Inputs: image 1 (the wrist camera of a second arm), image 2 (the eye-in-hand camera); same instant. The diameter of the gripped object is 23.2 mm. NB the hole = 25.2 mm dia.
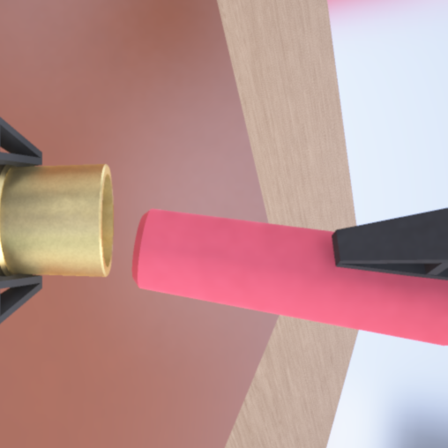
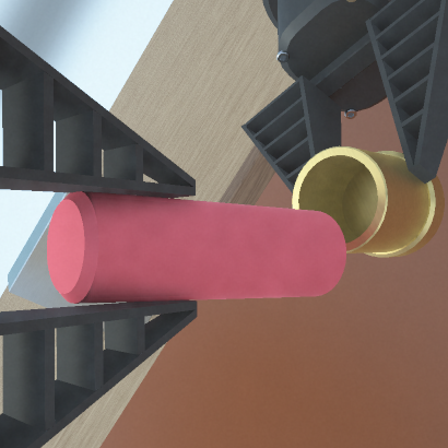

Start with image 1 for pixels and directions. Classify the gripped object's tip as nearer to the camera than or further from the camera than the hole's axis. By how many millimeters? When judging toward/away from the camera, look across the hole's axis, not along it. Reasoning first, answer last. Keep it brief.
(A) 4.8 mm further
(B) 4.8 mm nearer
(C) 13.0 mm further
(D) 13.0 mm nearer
Image 1: tip at x=139, y=247, hole at x=108, y=220
Image 2: tip at x=317, y=253, hole at x=336, y=199
Let g be the gap along the axis, d the offset away from image 1's camera, and s the offset downward in image 1
s ≈ 7.5 mm
In image 1 it looks 9.0 mm out along the axis: 0.99 g + 0.12 d = 9.0
In image 2 it looks 15.0 mm across the axis (down is positive): 0.84 d + 0.54 s = 15.0
Solving: g = 7.5 mm, d = 13.0 mm
Answer: C

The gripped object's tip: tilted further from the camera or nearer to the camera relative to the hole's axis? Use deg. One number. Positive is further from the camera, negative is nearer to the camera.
+6

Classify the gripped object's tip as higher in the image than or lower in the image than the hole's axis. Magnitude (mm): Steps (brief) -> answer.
Tip at x=139, y=247, hole at x=108, y=220
Gap along the axis ≈ 7.6 mm
Pushed straight in, it lands at x=113, y=246
Its miss has a component of 26.4 px toward the bottom of the picture
Scale that way ≈ 3.54 px/mm
Offset = 26.4 / 3.54 = 7.5 mm
Answer: Lower, 7.5 mm

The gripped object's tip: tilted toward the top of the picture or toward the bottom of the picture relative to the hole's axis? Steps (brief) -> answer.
Tip at x=139, y=247
50 mm back along its center line: x=339, y=278
If it were straight, that would be at x=335, y=250
The difference has a component of 27.5 px toward the bottom of the picture
At about 3.91 px/mm, that's 27.5 / 3.91 = 7.0 mm
Its rear end leans asin(7.0 / 50) = 8° that way, so its tip points toward the top of the picture
Answer: Up
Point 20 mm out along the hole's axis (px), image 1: x=186, y=220
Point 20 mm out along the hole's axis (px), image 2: x=294, y=196
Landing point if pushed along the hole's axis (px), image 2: x=332, y=253

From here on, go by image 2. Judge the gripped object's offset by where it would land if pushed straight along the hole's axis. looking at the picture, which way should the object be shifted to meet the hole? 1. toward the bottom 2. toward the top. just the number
2

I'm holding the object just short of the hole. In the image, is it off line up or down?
down
